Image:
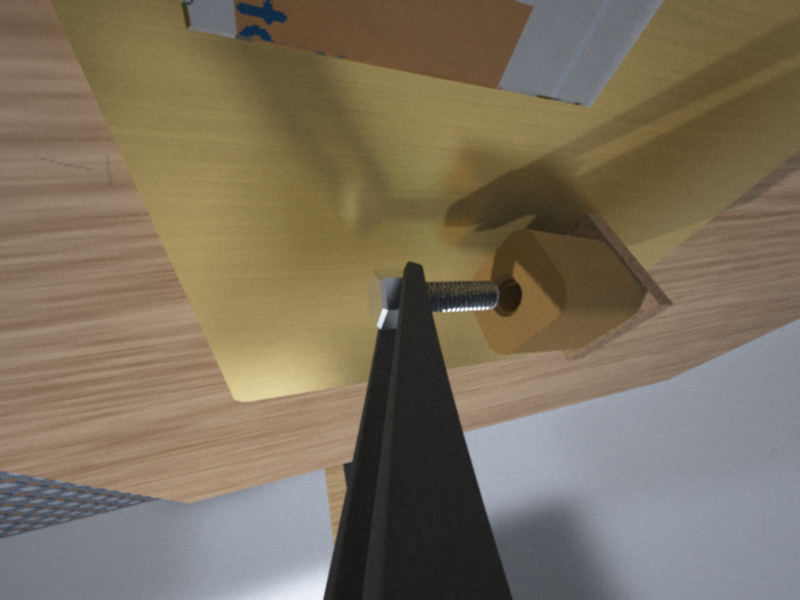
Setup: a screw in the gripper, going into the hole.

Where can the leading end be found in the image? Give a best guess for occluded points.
(490, 294)

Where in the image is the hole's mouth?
(505, 295)

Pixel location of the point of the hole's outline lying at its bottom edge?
(504, 312)

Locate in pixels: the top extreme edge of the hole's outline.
(505, 278)

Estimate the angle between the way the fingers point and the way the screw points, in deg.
74

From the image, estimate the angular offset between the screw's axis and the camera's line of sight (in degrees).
54

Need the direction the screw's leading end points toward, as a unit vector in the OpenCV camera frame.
[0.93, -0.04, 0.36]

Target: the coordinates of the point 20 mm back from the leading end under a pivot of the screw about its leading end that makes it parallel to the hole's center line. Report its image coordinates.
(450, 293)

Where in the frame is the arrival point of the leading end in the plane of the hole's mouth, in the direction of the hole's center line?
(497, 295)

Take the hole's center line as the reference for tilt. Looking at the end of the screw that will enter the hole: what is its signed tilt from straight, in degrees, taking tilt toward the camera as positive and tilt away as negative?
6°

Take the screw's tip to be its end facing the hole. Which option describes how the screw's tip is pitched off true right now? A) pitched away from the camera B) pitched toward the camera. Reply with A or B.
B

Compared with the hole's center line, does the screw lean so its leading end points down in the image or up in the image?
Up

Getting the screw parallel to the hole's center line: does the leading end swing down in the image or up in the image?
Down

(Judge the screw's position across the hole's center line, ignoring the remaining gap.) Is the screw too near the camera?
No

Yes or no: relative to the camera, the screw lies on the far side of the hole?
Yes
